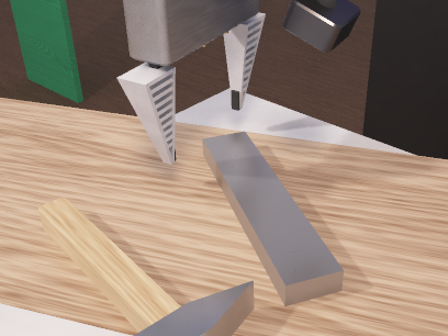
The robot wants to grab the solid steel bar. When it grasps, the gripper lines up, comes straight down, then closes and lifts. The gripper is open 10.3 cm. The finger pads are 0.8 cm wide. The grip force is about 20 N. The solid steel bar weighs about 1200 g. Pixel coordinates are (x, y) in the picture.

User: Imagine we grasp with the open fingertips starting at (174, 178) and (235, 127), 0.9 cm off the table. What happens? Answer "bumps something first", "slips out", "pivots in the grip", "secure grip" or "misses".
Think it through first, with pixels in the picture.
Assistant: Way in: clear.
The fingers overlap it by 1.0 cm from their tips.
They meet a corner or a slope.
That's too steep for friction to hold.
Answer: slips out
